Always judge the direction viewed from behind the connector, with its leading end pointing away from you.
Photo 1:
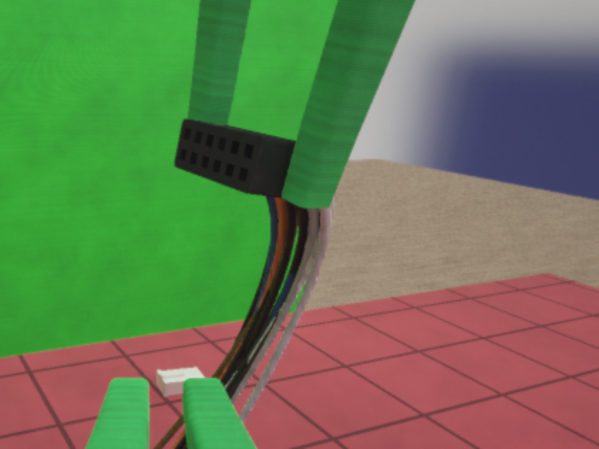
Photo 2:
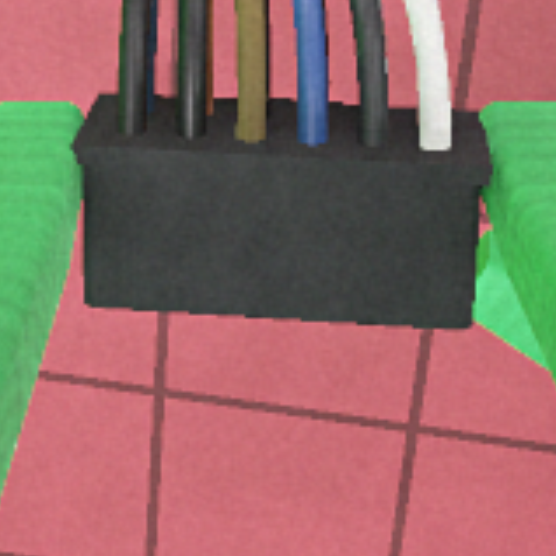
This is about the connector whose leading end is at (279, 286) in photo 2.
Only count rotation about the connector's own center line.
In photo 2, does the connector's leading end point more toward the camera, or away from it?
away
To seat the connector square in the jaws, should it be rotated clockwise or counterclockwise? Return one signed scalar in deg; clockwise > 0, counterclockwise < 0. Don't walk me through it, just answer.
-6
